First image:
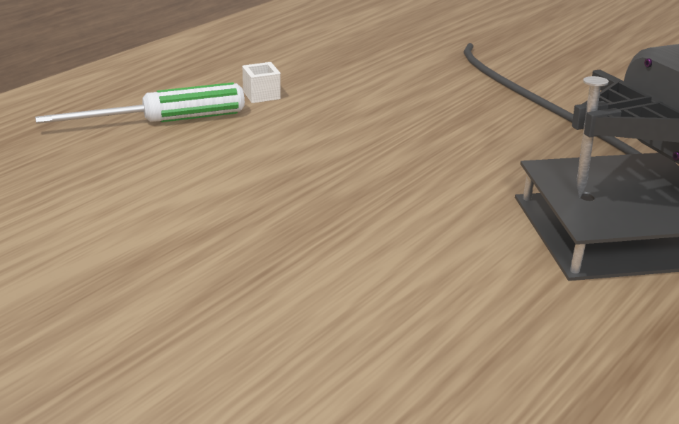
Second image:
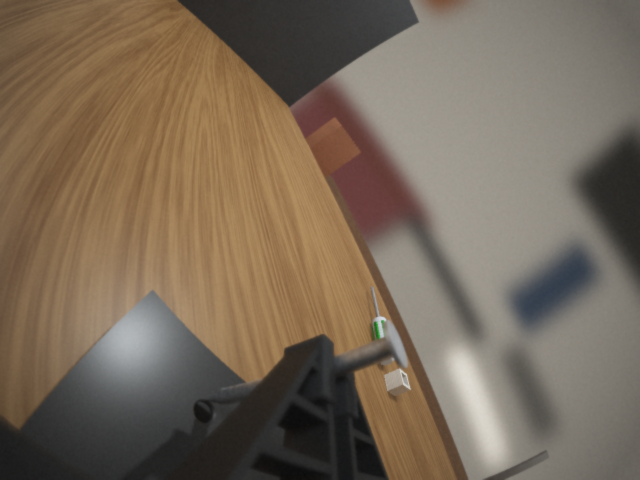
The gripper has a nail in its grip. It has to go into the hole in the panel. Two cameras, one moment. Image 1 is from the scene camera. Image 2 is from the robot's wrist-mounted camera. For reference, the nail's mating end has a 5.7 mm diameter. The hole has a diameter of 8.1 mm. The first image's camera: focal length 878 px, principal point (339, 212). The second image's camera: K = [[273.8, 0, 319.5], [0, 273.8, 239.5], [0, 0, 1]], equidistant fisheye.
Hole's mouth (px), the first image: (587, 196)
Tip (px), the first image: (579, 197)
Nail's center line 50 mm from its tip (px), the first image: (591, 111)
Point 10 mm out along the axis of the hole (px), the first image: (590, 180)
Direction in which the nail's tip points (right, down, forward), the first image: [0.00, 0.89, 0.46]
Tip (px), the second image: (208, 399)
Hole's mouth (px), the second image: (204, 411)
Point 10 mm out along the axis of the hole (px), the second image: (221, 407)
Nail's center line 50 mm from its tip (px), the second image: (335, 367)
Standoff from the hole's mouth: 0.2 mm
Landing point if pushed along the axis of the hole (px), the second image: (207, 399)
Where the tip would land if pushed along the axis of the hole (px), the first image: (579, 197)
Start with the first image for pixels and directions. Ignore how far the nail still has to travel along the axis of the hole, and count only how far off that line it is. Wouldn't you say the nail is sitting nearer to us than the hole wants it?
Yes
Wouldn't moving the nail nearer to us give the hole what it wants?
No
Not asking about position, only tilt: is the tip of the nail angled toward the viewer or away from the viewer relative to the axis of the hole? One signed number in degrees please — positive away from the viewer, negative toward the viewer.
-4.3
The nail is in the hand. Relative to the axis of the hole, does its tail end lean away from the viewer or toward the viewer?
Away
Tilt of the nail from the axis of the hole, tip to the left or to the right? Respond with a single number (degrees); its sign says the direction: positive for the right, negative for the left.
3.4
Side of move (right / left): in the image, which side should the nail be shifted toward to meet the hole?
Right
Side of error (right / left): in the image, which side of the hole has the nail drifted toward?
Left
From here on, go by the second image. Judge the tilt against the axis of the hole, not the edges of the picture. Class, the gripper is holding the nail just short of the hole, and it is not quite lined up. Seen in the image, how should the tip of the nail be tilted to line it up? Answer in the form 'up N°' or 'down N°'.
down 3.5°
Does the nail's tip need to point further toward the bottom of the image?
Yes
